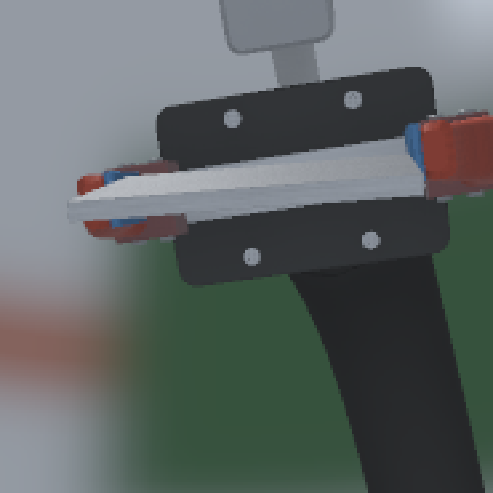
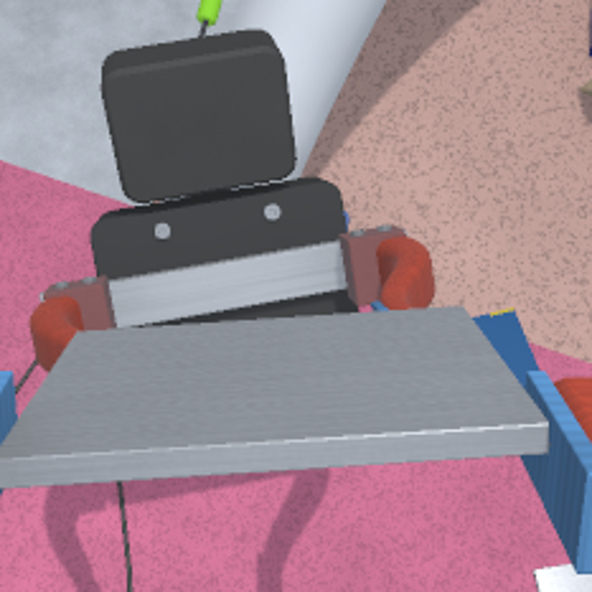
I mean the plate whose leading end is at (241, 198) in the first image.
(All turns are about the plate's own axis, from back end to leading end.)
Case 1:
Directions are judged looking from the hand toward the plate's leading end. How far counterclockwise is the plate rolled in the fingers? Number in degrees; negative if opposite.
4

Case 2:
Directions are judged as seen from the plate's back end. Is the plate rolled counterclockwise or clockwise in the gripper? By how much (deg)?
Counterclockwise, 4 deg

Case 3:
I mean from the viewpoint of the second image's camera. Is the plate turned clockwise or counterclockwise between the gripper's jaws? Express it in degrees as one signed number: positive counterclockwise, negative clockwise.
4

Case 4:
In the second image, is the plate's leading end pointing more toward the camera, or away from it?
Away

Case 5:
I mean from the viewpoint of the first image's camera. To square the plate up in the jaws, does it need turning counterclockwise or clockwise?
Counterclockwise
